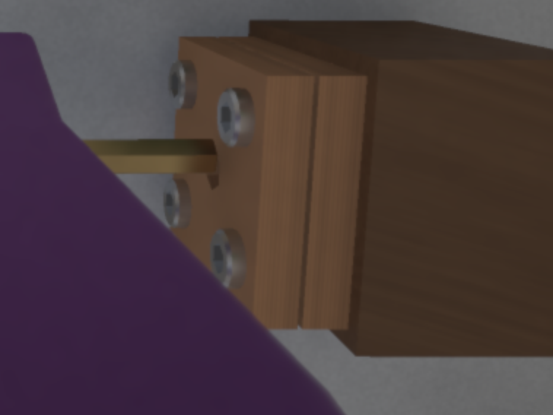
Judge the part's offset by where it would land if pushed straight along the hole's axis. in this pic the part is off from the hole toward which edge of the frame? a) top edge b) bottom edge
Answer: a

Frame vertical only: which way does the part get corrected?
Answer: Toward the bottom

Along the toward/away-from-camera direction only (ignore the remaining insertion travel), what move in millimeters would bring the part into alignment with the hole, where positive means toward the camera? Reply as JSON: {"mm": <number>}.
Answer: {"mm": -4}

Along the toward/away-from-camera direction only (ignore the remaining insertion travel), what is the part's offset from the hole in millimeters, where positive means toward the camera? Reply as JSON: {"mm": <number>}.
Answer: {"mm": 4}

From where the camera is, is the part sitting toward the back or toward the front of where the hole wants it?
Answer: front

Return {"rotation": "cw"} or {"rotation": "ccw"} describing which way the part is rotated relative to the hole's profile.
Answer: {"rotation": "cw"}
